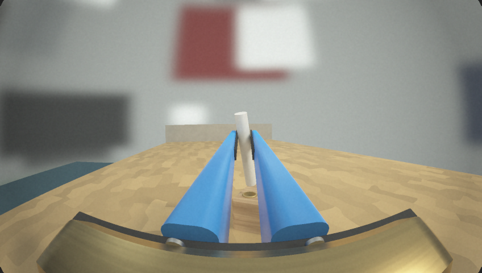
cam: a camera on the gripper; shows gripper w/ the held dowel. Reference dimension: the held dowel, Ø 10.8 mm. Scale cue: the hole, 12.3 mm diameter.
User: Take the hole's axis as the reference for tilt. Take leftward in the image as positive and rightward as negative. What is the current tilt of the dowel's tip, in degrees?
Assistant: -6.9°
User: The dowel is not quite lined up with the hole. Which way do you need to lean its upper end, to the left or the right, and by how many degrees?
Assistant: To the right, 6.9°
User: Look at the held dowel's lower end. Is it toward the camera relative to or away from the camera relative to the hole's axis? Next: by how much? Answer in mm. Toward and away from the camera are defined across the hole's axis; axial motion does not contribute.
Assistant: Hard to tell from this view: probably between 5.0 mm toward and 7.0 mm away. A closer look or another angle would help.
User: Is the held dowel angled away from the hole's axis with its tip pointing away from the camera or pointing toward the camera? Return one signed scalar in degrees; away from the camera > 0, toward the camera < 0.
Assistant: +17.3
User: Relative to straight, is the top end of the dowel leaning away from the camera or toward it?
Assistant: It leans 17.3 degrees toward the camera.
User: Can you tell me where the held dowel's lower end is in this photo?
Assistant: (251, 183)
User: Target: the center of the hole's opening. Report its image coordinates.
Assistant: (249, 193)
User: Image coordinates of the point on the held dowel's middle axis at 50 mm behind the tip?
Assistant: (244, 137)
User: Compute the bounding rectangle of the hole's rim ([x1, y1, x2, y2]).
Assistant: [243, 191, 255, 196]
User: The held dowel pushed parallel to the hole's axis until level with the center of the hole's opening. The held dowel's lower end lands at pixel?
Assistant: (251, 193)
